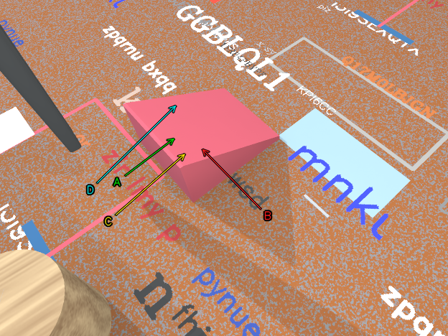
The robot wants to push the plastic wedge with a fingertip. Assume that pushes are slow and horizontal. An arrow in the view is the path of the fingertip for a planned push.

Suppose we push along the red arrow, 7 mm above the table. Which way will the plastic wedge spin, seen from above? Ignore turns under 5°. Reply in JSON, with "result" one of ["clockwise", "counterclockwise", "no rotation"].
{"result": "no rotation"}
